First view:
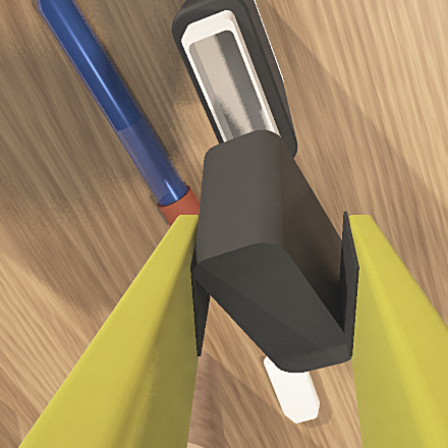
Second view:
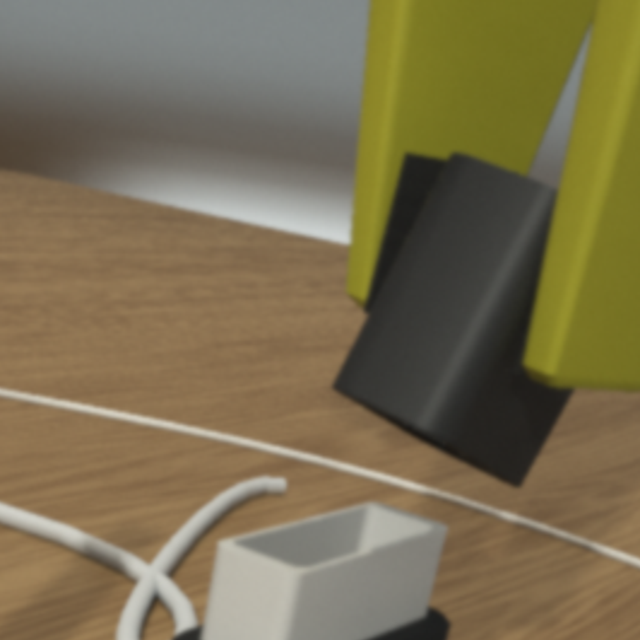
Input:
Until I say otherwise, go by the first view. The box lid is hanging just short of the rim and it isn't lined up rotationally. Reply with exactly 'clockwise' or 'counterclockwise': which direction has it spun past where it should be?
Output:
counterclockwise
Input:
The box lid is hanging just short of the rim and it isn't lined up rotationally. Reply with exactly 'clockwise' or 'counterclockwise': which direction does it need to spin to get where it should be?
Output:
clockwise
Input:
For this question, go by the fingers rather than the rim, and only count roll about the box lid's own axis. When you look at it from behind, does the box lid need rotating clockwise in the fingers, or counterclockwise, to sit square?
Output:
clockwise
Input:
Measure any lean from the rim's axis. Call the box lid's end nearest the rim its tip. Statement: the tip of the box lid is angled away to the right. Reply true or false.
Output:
true
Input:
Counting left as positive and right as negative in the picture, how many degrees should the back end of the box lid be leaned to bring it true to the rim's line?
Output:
-2.3°
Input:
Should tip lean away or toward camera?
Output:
away
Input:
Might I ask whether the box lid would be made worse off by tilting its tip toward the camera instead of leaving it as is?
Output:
Yes
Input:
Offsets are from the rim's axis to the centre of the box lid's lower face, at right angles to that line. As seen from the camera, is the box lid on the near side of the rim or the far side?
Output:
far
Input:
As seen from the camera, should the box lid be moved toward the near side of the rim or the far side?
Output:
near
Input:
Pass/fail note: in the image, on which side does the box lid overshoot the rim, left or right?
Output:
Right
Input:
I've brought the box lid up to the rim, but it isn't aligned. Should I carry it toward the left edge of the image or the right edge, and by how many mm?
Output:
The left edge, 6.8 mm
